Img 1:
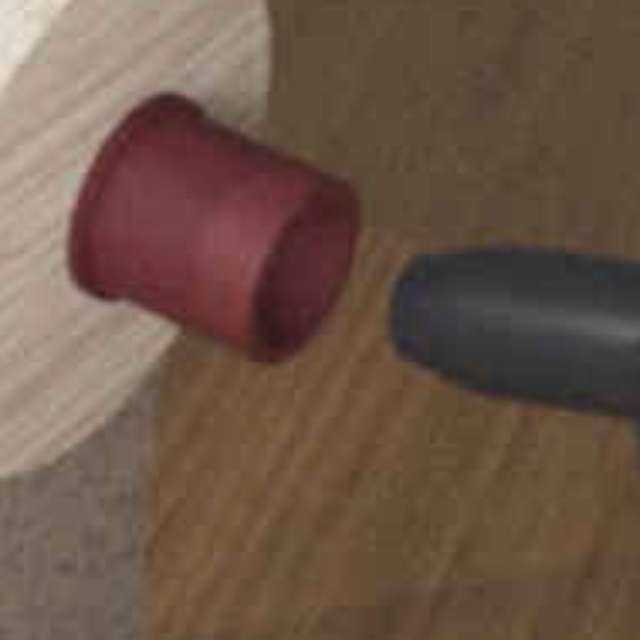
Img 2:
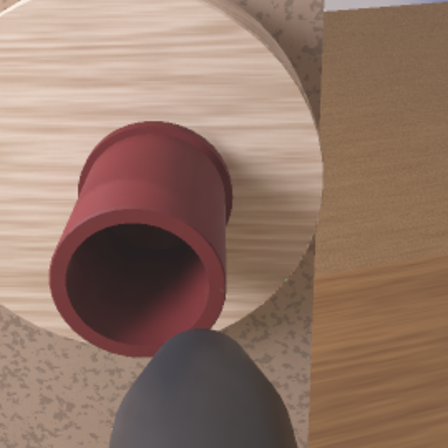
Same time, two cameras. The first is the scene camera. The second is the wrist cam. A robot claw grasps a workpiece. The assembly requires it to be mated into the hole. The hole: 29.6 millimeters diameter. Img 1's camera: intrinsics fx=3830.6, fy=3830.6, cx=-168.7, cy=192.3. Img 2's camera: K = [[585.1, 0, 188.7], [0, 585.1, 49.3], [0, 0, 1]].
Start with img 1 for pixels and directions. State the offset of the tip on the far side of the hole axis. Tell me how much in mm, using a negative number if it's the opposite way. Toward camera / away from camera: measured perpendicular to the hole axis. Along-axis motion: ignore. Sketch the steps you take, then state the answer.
Img 1: tip at (416, 308), hole at (305, 274)
Img 2: tip at (201, 381), hole at (136, 286)
Let g be the gap along the axis, d the offset away from img 1's camera, and s the offset downward in img 1
s ≈ -2.9 mm
In img 1 it looks 20.6 mm out along the axis: 0.91 g + 0.41 d = 20.6
In img 2 it looks 14.9 mm across the axis (right is positive): 0.88 d - 0.48 s = 14.9
Solving: g = 15.7 mm, d = 15.4 mm
=> 15.4
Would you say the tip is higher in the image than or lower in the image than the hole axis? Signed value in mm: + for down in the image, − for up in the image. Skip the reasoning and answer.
-2.9
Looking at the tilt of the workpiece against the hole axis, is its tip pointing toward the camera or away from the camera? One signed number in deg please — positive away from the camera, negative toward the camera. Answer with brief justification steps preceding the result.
If it were straight, the workpiece would be seen about 68° from end-on
It's seen about 60° from end-on
Its rear end leans 68 - 60 = 8° toward the camera, so its tip points away from the camera
=> 8
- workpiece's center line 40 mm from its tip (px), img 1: (615, 338)
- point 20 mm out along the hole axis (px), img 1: (400, 318)
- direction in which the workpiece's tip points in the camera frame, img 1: [-0.77, -0.11, 0.63]
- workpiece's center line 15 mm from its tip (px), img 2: (202, 435)
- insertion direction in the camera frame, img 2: [0.05, -0.28, 0.96]
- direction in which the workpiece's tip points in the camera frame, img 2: [0.01, 0.01, 1.00]
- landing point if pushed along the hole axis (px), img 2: (203, 319)
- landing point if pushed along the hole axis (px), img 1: (343, 274)
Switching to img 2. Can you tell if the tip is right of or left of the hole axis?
right
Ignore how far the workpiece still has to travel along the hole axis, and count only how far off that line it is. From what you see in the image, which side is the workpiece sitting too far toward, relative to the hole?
The right
